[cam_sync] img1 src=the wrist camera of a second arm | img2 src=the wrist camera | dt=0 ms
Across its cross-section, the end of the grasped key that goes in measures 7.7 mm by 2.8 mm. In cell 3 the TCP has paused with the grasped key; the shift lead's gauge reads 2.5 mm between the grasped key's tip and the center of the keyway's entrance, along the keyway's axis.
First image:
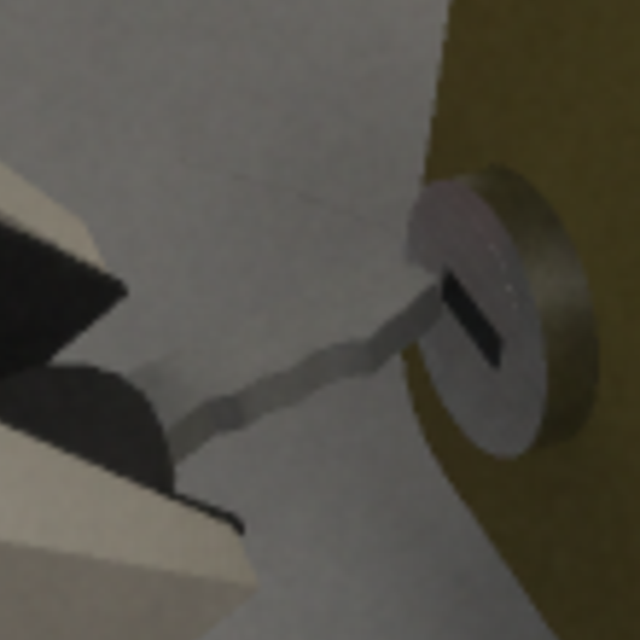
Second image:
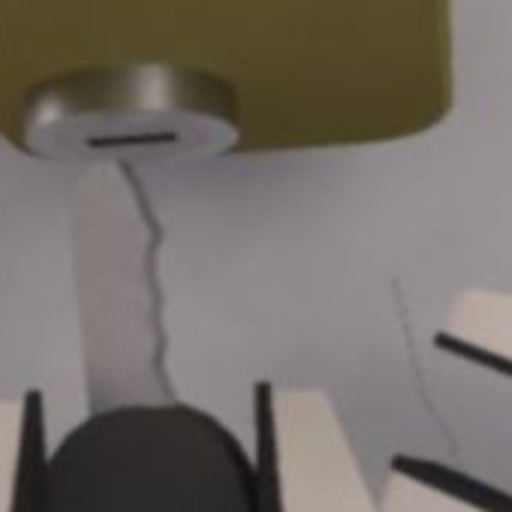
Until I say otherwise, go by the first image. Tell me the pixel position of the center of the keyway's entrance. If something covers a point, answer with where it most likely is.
[472, 318]
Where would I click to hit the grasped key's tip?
[431, 288]
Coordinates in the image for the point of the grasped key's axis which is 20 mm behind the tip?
[157, 418]
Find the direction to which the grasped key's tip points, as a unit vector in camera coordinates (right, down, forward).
[0.86, -0.38, 0.35]
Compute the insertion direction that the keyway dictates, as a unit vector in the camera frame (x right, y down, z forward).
[0.88, -0.20, 0.43]
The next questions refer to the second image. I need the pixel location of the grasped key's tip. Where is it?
[110, 162]
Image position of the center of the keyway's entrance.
[132, 139]
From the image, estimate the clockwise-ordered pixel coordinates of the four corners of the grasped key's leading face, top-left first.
[91, 164], [115, 160], [128, 161], [104, 165]
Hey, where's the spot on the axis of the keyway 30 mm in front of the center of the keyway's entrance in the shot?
[138, 499]
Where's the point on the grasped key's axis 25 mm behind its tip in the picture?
[143, 462]
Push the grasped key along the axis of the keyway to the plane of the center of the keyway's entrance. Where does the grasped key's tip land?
[109, 134]
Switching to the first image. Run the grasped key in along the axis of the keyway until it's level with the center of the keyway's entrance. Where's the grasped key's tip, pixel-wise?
[464, 279]
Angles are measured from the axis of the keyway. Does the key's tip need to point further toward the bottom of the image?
Yes
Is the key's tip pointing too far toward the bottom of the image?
No
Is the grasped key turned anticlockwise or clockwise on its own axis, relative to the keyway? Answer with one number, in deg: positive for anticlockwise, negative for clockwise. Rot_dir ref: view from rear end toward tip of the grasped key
13
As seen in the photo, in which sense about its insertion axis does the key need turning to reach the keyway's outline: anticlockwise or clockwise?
clockwise
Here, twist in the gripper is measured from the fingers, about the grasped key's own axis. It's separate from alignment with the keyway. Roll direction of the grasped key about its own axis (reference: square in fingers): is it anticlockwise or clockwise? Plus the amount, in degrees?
Anticlockwise, 22°
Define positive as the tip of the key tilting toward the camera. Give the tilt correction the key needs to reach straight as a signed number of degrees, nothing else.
-5
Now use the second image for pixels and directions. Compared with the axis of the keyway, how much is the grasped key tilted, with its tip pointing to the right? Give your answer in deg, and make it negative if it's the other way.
-6
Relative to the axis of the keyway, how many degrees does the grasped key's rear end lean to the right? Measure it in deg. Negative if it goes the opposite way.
6
